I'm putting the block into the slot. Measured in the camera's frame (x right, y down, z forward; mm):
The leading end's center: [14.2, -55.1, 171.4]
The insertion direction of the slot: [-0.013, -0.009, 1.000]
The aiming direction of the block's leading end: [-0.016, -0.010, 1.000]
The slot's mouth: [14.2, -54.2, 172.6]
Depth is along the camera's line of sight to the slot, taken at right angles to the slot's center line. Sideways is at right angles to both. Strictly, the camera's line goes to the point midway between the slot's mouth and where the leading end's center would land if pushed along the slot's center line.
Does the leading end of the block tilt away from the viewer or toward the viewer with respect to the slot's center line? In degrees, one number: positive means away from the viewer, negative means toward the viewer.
0
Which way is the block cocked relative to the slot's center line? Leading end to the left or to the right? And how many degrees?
0 deg
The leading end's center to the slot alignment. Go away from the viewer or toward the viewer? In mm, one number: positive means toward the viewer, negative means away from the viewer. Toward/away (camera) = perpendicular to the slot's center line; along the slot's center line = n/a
+1
